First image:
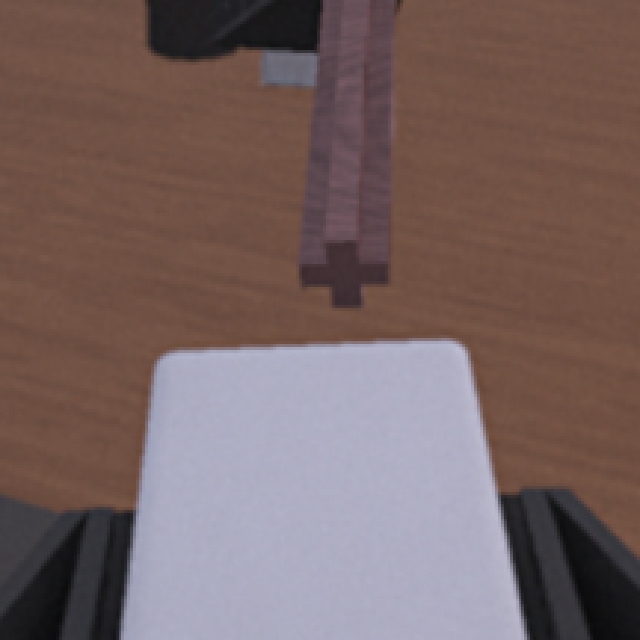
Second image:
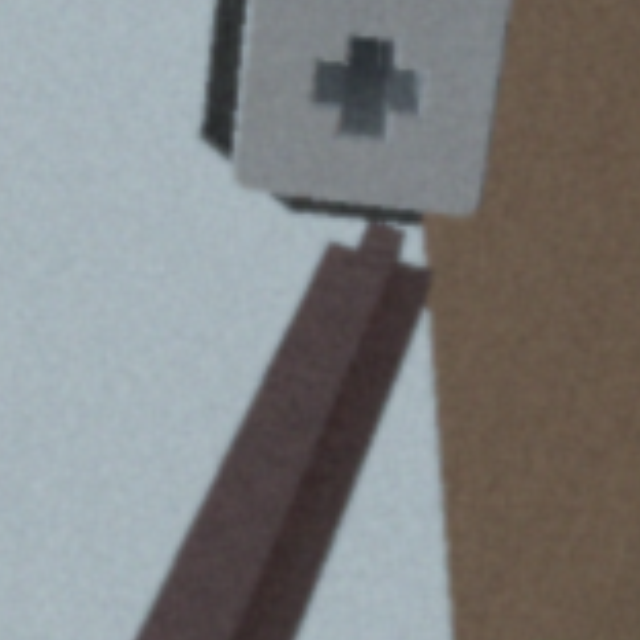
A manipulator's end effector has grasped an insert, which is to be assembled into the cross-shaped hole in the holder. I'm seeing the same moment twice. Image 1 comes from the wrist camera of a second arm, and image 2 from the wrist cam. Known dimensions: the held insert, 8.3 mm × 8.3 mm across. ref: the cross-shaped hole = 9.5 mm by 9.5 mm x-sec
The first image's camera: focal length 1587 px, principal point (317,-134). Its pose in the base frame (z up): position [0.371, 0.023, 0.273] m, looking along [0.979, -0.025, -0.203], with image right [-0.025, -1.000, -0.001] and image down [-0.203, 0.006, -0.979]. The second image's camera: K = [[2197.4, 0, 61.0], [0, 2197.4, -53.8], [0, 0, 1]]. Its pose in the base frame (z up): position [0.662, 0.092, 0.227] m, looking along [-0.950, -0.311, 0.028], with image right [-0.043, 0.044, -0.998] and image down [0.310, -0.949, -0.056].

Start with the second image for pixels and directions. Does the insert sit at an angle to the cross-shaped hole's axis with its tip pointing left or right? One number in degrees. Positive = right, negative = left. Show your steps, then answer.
Tip at (378,270)
30 mm back along its center line: (281,493)
If it were straight, that would be at (390,478)
The difference has a component of 110.0 px left
At about 15.51 px/mm, that's 110.0 / 15.51 = 7.1 mm
Its rear end leans asin(7.1 / 30) = 14° that way, so its tip points right
So: 14
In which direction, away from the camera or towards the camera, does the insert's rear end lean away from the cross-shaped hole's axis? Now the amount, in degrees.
Away, 3 degrees
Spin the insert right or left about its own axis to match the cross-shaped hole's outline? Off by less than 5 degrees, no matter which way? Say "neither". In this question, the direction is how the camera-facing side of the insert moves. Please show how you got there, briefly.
Across its tip, its midline runs from (326,256) to (430,286)
Matched to the cross-shaped hole, that would run from (325,258) to (431,283)
So it's rolled about 3° right
So: neither
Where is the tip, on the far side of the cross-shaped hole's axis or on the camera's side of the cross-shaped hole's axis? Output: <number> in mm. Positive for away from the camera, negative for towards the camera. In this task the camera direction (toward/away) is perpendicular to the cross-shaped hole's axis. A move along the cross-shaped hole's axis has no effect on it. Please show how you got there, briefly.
The second image: tip at (378,270), cross-shaped hole at (369,88)
The first image: tip at (344,275), cross-shaped hole at (316,477)
Let g be the gap along the axis, d the offset away from the second image's camera, and s the offset to the right in the second image
s ≈ -0.1 mm
In the second image it looks 14.1 mm out along the axis: 0.37 g + 0.93 d = 14.1
In the first image it looks 17.5 mm out along the axis: 0.6 g - 0.14 d - 0.79 s = 17.5
Solving: g = 29.8 mm, d = 3.3 mm
So: 3.3
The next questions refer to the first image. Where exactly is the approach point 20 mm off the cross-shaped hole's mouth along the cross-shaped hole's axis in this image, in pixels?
(310,330)
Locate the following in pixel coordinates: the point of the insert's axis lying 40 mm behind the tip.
(358,30)
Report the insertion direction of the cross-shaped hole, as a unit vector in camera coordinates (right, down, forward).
[0.03, 0.27, -0.96]
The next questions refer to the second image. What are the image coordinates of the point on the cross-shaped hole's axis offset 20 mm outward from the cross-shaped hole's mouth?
(374,179)
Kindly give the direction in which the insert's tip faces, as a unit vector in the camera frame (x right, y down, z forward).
[0.34, -0.36, 0.87]
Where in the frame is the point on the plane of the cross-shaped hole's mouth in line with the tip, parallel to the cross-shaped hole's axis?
(369,123)
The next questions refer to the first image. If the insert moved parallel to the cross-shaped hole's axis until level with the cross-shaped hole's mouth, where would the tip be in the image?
(360,480)
